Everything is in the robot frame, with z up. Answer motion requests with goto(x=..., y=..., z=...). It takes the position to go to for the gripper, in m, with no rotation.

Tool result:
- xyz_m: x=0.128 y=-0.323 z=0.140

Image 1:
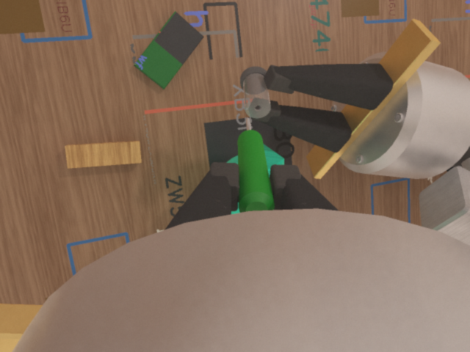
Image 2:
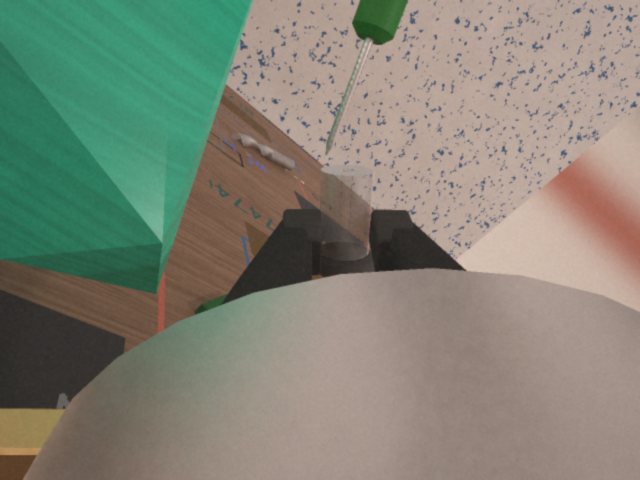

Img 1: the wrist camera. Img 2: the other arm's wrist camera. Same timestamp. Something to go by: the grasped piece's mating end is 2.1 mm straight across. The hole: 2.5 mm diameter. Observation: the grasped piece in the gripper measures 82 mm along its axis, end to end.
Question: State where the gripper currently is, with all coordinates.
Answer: x=0.128 y=-0.323 z=0.140

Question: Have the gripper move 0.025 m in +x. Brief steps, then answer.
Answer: Now at x=0.128 y=-0.323 z=0.140
Move by x=0.025 y=0.000 z=0.000
x: 0.128 + 0.025 = 0.153
y: -0.323 + 0.000 = -0.323
z: 0.140 + 0.000 = 0.140
So: goto(x=0.153, y=-0.323, z=0.140)
